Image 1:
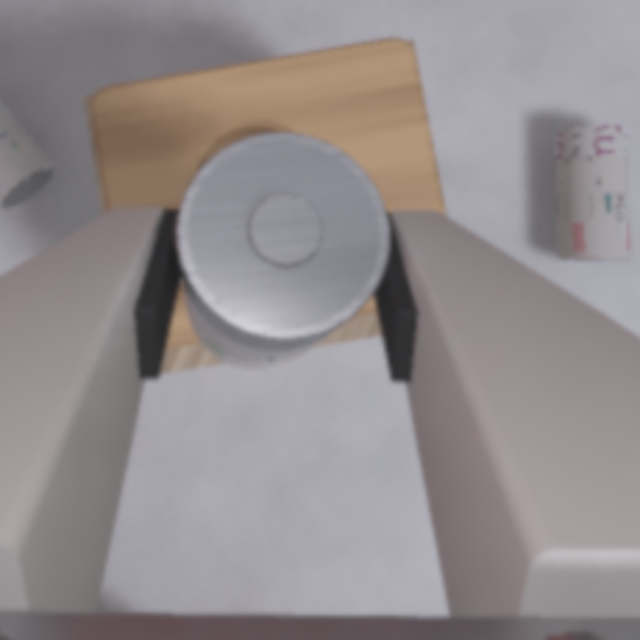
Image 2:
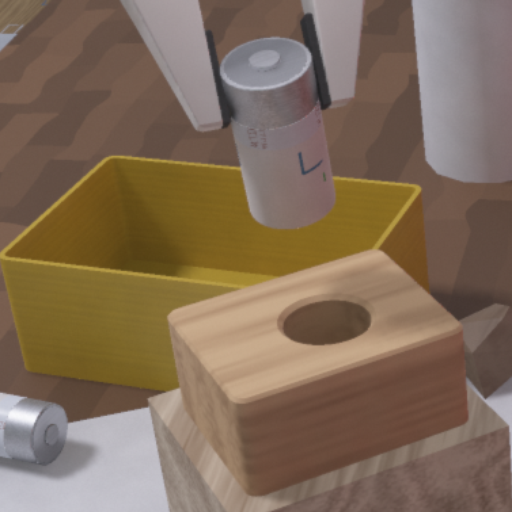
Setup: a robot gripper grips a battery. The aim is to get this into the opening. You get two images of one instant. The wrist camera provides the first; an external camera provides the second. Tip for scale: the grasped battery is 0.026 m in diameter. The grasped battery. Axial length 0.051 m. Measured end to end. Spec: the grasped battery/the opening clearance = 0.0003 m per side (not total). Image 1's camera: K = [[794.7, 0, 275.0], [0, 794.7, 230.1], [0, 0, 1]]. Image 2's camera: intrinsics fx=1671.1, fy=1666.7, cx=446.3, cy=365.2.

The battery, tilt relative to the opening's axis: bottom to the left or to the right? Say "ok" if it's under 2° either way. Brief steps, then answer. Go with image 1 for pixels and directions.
Bottom at [257, 298]
50 mm back along its center line: [284, 231]
If it were straight, that would be at [248, 304]
The difference has a component of 36.2 px to the right
At about 8.34 px/mm, that's 36.2 / 8.34 = 4.3 mm
Its top leans asin(4.3 / 50) = 5° that way, so its bottom points to the left
Answer: Left

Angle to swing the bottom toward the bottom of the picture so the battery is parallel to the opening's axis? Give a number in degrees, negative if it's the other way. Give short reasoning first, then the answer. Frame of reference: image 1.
Bottom at [257, 298]
50 mm back along its center line: [284, 231]
If it were straight, that would be at [248, 304]
The difference has a component of 73.1 px toward the top of the picture
At about 8.35 px/mm, that's 73.1 / 8.35 = 8.8 mm
Its top leans asin(8.8 / 50) = 10° that way, so its bottom points toward the bottom of the picture
Answer: -10

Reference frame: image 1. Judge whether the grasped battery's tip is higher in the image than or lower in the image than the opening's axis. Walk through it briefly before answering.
Bottom at [257, 298], opening at [254, 184]
Gap along the axis ≈ 27.6 mm
Pushed straight in, it lands at [260, 296]
Its miss has a component of 111.5 px toward the bottom of the picture
Scale that way ≈ 4.59 px/mm
Offset = 111.5 / 4.59 = 24.3 mm
Answer: Lower

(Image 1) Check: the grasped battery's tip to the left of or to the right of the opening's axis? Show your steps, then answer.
Bottom at [257, 298], opening at [254, 184]
Gap along the axis ≈ 27.6 mm
Pushed straight in, it lands at [260, 296]
Its miss has a component of 6.1 px to the right
Scale that way ≈ 4.6 px/mm
Offset = 6.1 / 4.6 = 1.3 mm
Answer: Right

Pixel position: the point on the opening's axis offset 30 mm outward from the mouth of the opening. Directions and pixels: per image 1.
[250, 163]

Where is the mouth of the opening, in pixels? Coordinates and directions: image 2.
[326, 318]

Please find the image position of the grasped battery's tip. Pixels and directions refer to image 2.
[292, 202]

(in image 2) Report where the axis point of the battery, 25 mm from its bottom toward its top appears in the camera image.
[279, 134]

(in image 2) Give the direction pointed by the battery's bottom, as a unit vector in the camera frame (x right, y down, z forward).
[0.09, 0.71, 0.69]

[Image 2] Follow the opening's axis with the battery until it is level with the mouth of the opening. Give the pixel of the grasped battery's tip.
[302, 281]

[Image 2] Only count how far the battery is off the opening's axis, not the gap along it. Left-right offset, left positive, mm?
5.8 mm

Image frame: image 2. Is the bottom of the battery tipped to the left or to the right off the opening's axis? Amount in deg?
3° right
